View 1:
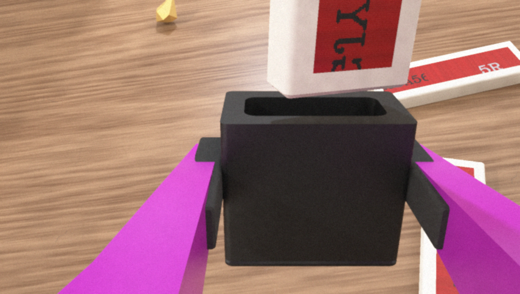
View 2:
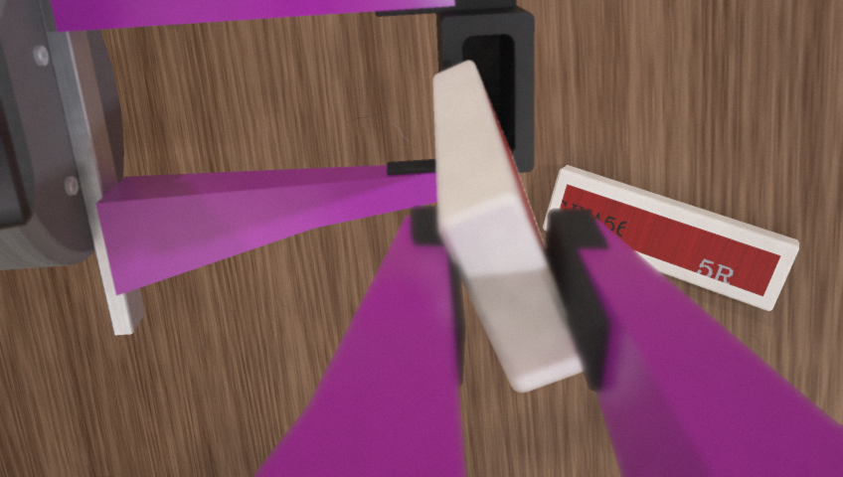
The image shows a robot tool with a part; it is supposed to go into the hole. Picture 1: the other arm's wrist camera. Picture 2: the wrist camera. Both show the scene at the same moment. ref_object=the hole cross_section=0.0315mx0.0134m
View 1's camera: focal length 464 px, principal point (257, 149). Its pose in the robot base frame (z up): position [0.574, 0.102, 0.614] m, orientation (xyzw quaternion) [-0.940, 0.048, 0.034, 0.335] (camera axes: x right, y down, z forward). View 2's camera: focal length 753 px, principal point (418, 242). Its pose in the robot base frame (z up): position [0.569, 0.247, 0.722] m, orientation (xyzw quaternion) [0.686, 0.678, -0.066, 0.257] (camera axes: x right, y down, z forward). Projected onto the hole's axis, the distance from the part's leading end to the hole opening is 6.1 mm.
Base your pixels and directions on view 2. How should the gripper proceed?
Twist the part 20.9° clockwise, as seen from its back end. Move the part 4.4 mm to the right and 4.5 mm toward the top of the picture. Then slide it straight in.
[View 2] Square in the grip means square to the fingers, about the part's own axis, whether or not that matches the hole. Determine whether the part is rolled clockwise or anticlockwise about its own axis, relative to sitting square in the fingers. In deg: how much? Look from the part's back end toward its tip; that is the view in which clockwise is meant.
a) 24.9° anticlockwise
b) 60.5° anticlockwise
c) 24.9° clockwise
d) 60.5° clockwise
a
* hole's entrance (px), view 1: (313, 105)
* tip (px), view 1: (337, 85)
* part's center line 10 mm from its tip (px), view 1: (342, 39)
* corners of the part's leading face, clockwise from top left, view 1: (270, 84), (378, 75), (402, 86), (288, 98)
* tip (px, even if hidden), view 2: (473, 120)
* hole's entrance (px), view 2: (489, 97)
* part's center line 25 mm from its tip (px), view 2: (480, 148)
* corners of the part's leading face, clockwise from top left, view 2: (436, 78), (469, 63), (509, 160), (477, 173)
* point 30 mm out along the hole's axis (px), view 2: (503, 123)
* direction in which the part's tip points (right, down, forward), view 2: [0.01, -0.40, 0.92]
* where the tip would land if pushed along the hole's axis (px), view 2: (471, 115)
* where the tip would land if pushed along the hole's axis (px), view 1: (335, 112)
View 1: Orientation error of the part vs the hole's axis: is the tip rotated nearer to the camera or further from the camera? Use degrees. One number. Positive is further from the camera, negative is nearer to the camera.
1.3
